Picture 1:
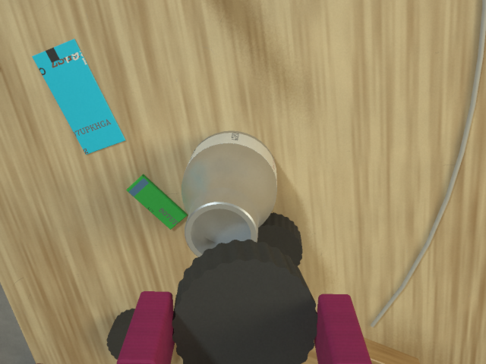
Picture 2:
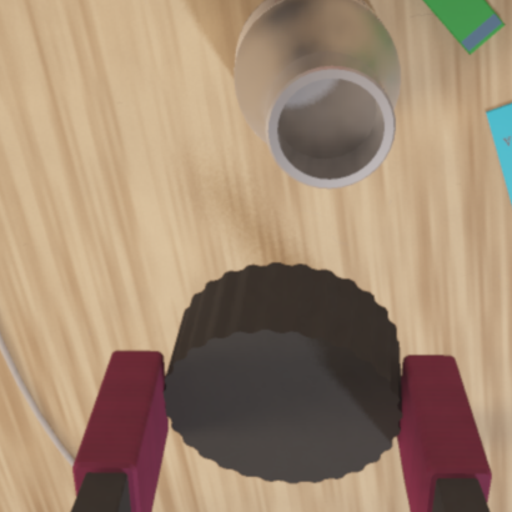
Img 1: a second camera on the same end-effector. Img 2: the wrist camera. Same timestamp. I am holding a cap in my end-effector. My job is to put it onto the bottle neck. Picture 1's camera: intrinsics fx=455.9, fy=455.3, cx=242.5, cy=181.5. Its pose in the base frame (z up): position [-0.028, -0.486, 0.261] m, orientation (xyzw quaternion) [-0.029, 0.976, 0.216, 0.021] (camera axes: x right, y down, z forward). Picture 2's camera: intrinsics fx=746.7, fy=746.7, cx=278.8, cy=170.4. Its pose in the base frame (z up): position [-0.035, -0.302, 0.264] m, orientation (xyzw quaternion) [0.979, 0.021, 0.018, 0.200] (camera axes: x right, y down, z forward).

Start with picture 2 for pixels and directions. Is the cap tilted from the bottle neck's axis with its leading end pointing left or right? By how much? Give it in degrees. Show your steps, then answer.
Leading end at (288, 344)
10 mm back along its center line: (283, 385)
If it were straight, that would be at (291, 377)
The difference has a component of 8.8 px left
At about 5.5 px/mm, that's 8.8 / 5.5 = 1.6 mm
Its back end leans asin(1.6 / 10) = 9° that way, so its leading end points right
=> right, 9°
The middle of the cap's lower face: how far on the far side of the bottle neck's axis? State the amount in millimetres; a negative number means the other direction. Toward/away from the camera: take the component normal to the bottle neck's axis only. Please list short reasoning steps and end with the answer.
Picture 2: leading end at (288, 344), bottle neck at (331, 130)
Picture 1: leading end at (242, 301), bottle neck at (220, 235)
Let g be the gap along the axis, d the offset away from picture 2's camera, and s the offset to the right in picture 2
s ≈ -16.7 mm
In picture 2 it looks 37.7 mm out along the axis: 0.35 g + 0.93 d + 0.11 s = 37.7
In picture 1 it looks 19.6 mm out along the axis: 0.53 g - 0.8 d + 0.28 s = 19.6
Solving: g = 70.1 mm, d = 16.1 mm
=> 16.1
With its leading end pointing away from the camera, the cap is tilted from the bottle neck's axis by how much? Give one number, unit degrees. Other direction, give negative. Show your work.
Leading end at (288, 344)
10 mm back along its center line: (283, 385)
If it were straight, that would be at (291, 377)
The difference has a component of 8.4 px away from the camera
At about 4.46 px/mm, that's 8.4 / 4.46 = 1.9 mm
Its back end leans asin(1.9 / 10) = 11° that way, so its leading end points toward the camera
=> -11
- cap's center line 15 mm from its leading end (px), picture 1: (245, 326)
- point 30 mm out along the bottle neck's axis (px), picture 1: (213, 273)
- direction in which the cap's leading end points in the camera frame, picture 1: [-0.08, -0.22, 0.97]
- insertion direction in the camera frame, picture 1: [0.05, -0.42, 0.91]
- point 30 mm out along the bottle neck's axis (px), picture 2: (342, 174)
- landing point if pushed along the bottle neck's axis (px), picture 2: (278, 192)
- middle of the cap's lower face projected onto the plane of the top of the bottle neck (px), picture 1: (250, 202)
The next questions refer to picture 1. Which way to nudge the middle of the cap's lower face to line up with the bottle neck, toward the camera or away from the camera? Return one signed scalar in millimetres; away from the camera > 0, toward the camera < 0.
20.0
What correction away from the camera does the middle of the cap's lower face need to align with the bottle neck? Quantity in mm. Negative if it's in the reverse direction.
20.0
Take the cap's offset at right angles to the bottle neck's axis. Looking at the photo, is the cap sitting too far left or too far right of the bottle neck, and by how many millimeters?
Too far right, 11.6 mm
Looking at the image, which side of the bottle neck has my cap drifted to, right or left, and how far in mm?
Right, 11.6 mm
